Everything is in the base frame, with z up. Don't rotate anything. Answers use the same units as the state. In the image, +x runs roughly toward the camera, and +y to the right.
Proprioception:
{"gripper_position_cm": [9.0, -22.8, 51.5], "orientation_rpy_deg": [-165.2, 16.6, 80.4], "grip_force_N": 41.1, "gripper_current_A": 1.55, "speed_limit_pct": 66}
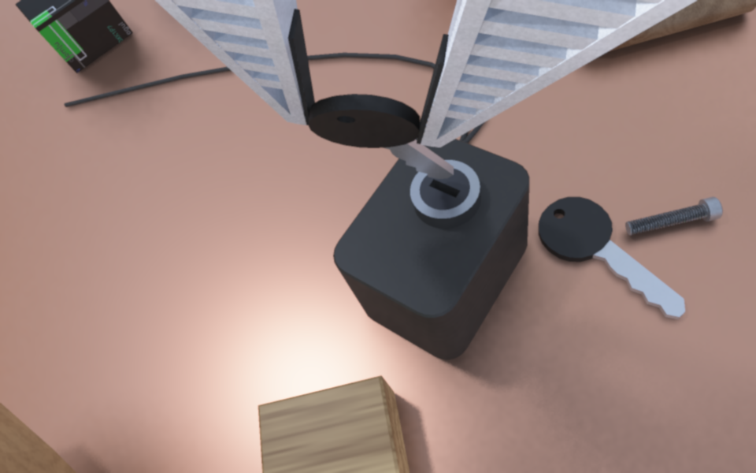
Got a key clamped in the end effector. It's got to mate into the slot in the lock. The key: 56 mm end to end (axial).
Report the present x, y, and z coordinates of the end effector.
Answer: [9.0, -22.8, 51.5]
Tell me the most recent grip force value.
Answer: 41.1 N
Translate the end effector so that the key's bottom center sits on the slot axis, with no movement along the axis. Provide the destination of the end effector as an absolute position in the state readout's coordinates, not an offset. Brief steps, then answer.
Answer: Now at [9.0, -22.8, 51.5]
Move by [0.2, 0.0, 0.0]
x: 9.0 + 0.2 = 9.2
y: -22.8 + 0.0 = -22.8
z: 51.5 + 0.0 = 51.5
Answer: [9.2, -22.8, 51.5]
